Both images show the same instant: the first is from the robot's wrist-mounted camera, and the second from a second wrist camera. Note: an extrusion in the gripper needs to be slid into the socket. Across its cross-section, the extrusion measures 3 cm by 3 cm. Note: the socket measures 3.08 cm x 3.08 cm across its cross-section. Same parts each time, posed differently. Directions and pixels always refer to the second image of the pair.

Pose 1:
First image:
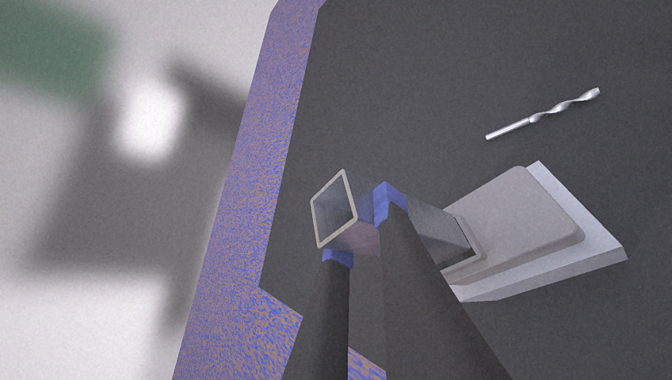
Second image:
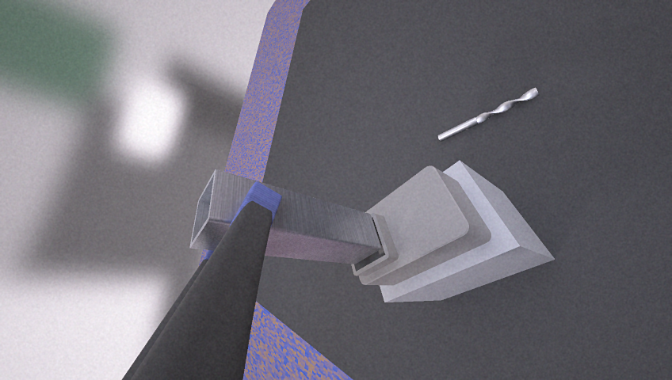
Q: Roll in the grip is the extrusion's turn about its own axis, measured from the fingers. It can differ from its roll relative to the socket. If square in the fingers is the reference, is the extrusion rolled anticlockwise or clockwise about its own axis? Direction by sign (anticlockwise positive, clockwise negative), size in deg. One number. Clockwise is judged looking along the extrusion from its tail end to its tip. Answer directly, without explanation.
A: 0
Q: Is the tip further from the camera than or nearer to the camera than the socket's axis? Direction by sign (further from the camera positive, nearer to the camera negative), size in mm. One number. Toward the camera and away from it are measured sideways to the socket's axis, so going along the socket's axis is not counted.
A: 2.0
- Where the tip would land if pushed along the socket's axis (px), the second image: (363, 239)
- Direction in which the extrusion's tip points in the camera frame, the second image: [0.76, 0.26, 0.59]

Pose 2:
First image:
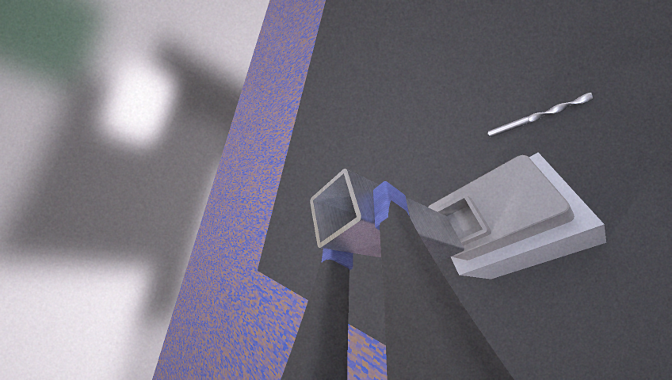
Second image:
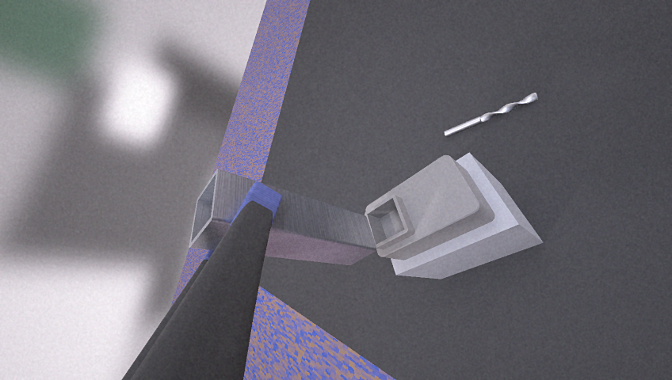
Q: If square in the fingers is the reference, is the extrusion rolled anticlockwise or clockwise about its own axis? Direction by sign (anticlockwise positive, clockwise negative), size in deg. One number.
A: 0
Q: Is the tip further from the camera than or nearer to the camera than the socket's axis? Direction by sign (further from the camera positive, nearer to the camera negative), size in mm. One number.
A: -1.6
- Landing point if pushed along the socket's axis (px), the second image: (380, 245)
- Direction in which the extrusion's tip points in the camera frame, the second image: [0.73, 0.28, 0.63]

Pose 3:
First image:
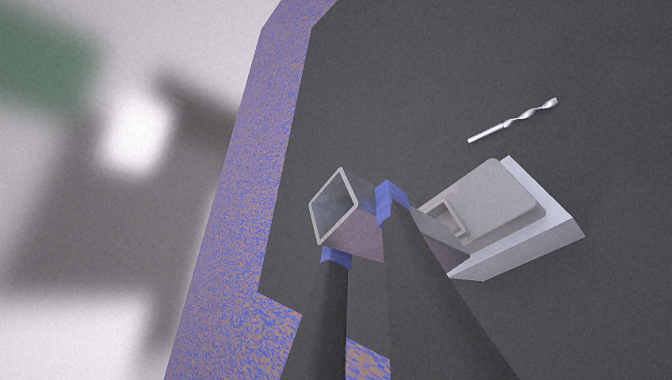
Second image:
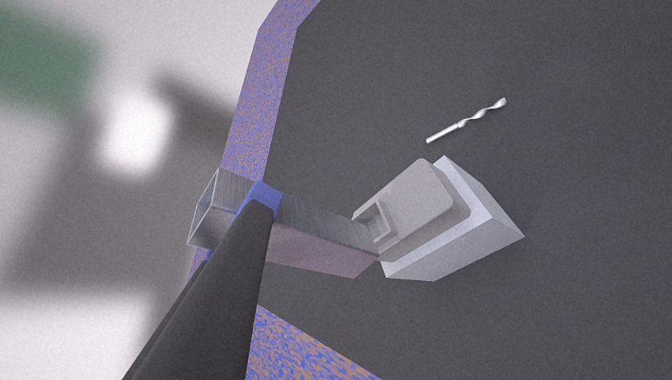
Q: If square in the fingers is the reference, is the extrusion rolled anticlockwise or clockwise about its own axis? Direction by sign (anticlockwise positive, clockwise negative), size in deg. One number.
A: 11
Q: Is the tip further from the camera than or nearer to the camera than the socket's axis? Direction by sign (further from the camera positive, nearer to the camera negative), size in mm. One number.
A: -21.5
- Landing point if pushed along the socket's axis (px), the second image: (382, 255)
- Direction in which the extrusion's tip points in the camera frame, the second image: [0.75, 0.35, 0.56]
